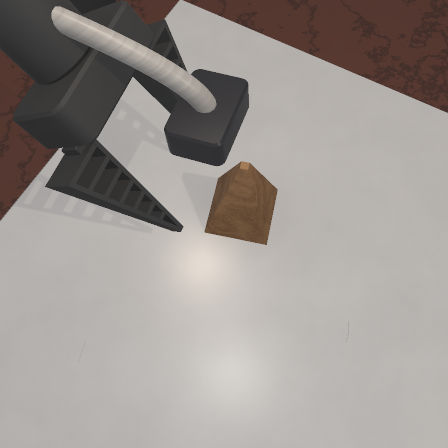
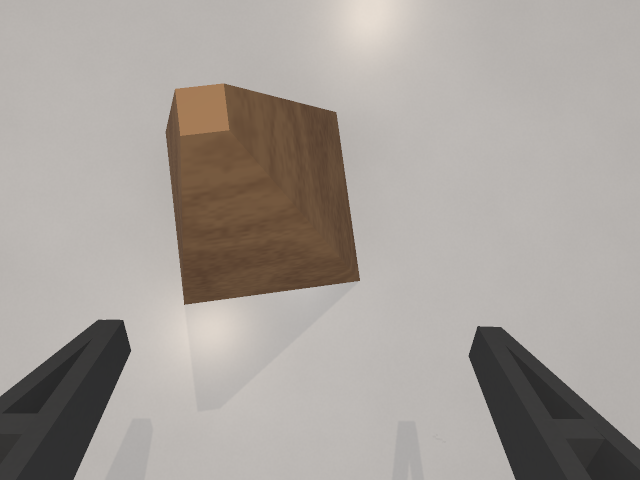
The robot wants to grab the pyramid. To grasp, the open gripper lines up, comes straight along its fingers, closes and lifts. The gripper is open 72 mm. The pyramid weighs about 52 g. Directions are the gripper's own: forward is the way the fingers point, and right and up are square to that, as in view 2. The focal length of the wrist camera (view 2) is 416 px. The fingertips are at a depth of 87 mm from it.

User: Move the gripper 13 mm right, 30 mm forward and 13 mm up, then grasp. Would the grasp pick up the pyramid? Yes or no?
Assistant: No

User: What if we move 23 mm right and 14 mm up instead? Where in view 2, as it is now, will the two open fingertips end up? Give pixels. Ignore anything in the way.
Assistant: (237, 281) and (607, 289)

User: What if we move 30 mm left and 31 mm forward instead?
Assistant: (58, 251) and (328, 257)
